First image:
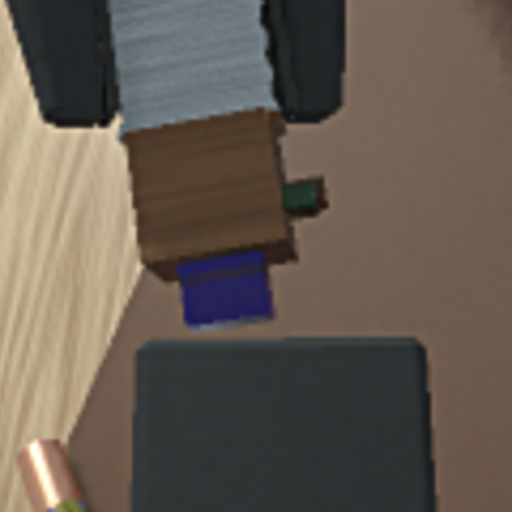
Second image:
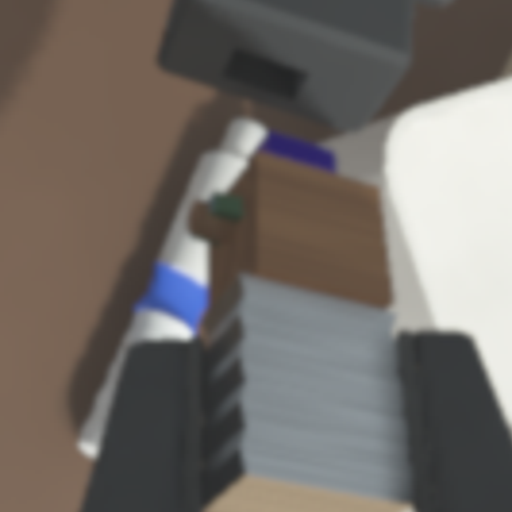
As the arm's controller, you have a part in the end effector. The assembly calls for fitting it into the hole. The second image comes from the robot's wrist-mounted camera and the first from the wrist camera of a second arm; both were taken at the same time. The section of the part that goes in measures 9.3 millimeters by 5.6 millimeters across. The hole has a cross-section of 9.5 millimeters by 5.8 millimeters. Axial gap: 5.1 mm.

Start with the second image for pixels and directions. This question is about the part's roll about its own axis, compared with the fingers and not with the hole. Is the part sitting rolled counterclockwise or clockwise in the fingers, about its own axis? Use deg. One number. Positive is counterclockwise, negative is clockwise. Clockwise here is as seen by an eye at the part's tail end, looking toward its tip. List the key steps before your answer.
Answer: Across its tip, its midline runs from (257, 143) to (322, 162)
Square in the fingers, that would run from (254, 154) to (326, 151)
So it's rolled about 28° clockwise
Final answer: -28

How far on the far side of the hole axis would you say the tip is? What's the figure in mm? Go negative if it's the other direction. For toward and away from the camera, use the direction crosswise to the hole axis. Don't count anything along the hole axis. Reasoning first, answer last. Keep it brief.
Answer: The second image: tip at (290, 152), hole at (265, 74)
The first image: tip at (231, 324), hole at (290, 357)
Let g be the gap along the axis, d the offset away from the second image's camera, and s the offset to the right in the second image
s ≈ 4.5 mm
In the second image it looks 8.7 mm out along the axis: 0.77 g + 0.64 d - 0.02 s = 8.7
In the first image it looks 3.7 mm out along the axis: 0.98 g - 0.2 d + 0.05 s = 3.7
Solving: g = 5.1 mm, d = 7.6 mm
Final answer: 7.6

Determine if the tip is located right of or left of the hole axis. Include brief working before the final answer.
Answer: Tip at (290, 152), hole at (265, 74)
Gap along the axis ≈ 5.1 mm
Pushed straight in, it lands at (295, 120)
Its miss has a component of 37.3 px right
Scale that way ≈ 8.2 px/mm
Offset = 37.3 / 8.2 = 4.5 mm
Final answer: right

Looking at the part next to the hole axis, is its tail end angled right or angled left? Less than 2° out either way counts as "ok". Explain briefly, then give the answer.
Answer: Tip at (290, 152)
30 mm back along its center line: (302, 392)
If it were straight, that would be at (255, 394)
The difference has a component of 45.7 px right
At about 10.02 px/mm, that's 45.7 / 10.02 = 4.6 mm
Its tail end leans asin(4.6 / 30) = 9° that way, so its tip points left
Final answer: right

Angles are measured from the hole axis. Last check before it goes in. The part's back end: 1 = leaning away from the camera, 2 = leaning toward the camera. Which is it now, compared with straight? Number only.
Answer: 2

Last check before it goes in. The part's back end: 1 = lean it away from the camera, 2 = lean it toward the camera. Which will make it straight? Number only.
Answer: 1

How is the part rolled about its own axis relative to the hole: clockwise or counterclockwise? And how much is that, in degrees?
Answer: clockwise, 7°

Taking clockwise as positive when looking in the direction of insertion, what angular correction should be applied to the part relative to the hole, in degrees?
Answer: -7°
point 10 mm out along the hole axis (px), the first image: (288, 263)
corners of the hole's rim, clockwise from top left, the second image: (234, 47), (310, 72), (293, 100), (220, 76)
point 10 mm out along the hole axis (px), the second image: (252, 142)
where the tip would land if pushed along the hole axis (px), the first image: (231, 370)

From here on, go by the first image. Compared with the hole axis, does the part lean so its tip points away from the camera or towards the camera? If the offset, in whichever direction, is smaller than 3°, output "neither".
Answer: away

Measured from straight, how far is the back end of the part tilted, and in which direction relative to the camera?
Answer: 5°, toward the camera
